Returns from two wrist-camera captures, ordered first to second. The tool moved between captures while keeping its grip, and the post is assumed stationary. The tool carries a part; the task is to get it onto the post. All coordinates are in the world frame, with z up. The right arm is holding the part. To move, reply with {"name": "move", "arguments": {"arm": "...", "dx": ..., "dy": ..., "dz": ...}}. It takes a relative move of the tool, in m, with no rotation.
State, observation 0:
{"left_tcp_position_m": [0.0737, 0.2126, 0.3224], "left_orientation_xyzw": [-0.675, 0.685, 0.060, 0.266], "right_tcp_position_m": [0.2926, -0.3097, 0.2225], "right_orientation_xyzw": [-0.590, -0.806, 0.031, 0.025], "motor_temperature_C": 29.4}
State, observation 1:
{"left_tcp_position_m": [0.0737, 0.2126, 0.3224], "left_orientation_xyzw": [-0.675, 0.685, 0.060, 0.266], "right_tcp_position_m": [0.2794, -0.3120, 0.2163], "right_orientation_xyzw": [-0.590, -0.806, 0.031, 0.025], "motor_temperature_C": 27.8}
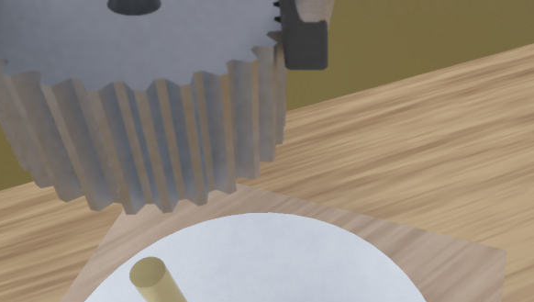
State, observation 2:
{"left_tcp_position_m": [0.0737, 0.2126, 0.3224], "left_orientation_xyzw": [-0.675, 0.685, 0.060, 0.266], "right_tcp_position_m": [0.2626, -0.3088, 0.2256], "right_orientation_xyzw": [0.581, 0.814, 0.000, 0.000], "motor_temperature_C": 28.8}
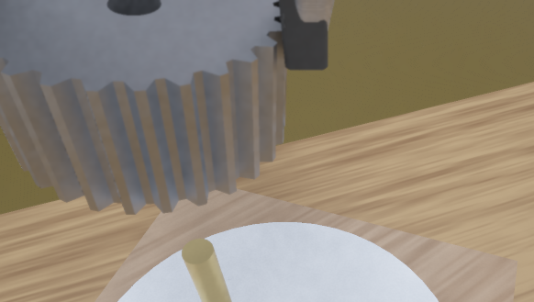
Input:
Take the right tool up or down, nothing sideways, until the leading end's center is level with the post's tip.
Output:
{"name": "move", "arguments": {"arm": "right", "dx": 0.0000, "dy": 0.0000, "dz": -0.0388}}
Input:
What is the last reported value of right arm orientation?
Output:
[0.581, 0.814, 0.000, 0.000]
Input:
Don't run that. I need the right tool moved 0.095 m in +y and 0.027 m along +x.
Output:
{"name": "move", "arguments": {"arm": "right", "dx": 0.0270, "dy": 0.0950, "dz": 0.0000}}
